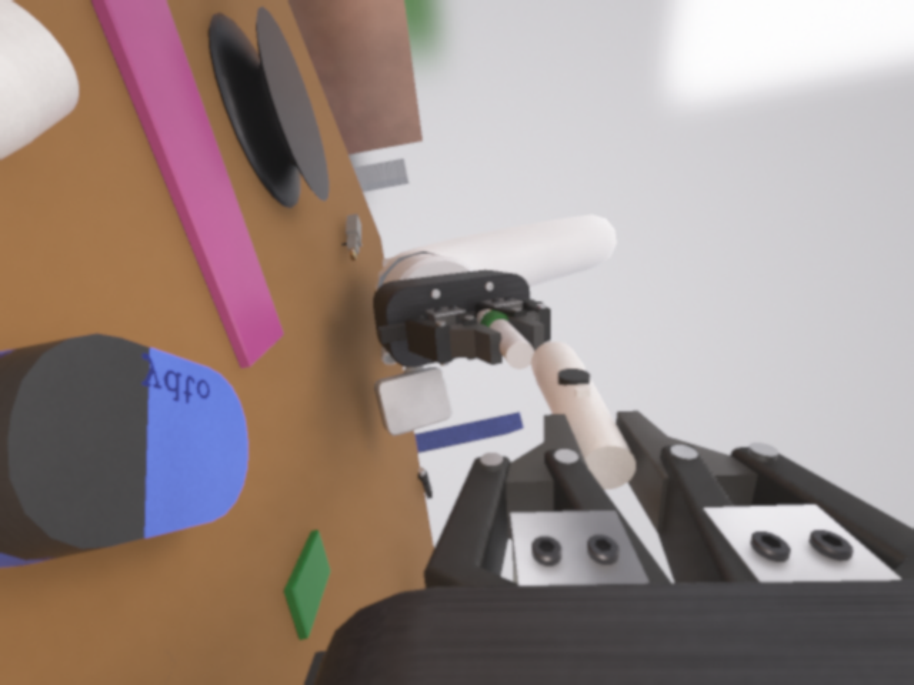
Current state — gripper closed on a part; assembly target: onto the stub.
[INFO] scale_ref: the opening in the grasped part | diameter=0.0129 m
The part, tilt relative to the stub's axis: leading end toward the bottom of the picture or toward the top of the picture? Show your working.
Leading end at (553, 362)
50 mm back along its center line: (590, 432)
If it were straight, that would be at (617, 425)
The difference has a component of 6.9 px toward the bottom of the picture
At about 3.42 px/mm, that's 6.9 / 3.42 = 2.0 mm
Its back end leans asin(2.0 / 50) = 2° that way, so its leading end points toward the top of the picture
=> Up

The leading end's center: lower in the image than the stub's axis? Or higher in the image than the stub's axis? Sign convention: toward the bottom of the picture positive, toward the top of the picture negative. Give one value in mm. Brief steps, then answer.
Leading end at (553, 362), stub at (520, 355)
Gap along the axis ≈ 11.7 mm
Pushed straight on, it lands at (543, 353)
Its miss has a component of 2.0 px toward the top of the picture
Scale that way ≈ 2.29 px/mm
Offset = 2.0 / 2.29 = 0.9 mm
=> -0.9

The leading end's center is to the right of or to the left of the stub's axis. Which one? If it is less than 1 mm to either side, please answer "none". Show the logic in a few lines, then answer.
Leading end at (553, 362), stub at (520, 355)
Gap along the axis ≈ 11.7 mm
Pushed straight on, it lands at (543, 353)
Its miss has a component of 23.1 px to the right
Scale that way ≈ 2.35 px/mm
Offset = 23.1 / 2.35 = 9.8 mm
=> Right

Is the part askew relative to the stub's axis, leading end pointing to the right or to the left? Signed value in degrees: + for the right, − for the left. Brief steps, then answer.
Leading end at (553, 362)
50 mm back along its center line: (590, 432)
If it were straight, that would be at (617, 425)
The difference has a component of 25.8 px to the left
At about 3.65 px/mm, that's 25.8 / 3.65 = 7.1 mm
Its back end leans asin(7.1 / 50) = 8° that way, so its leading end points to the right
=> 8
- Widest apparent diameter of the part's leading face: 46 px
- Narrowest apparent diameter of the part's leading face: 41 px
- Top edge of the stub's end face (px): (521, 342)
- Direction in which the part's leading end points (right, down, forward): [0.04, -0.32, 0.95]
